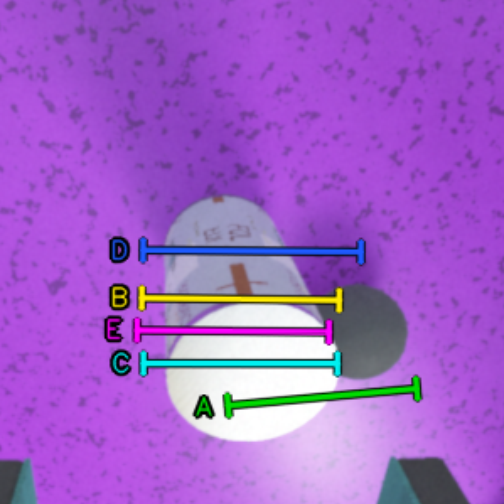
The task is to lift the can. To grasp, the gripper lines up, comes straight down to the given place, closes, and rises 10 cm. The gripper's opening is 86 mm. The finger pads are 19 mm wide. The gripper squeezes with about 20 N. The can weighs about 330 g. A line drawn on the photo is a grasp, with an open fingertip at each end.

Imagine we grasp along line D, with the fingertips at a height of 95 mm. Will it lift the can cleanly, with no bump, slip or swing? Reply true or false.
false
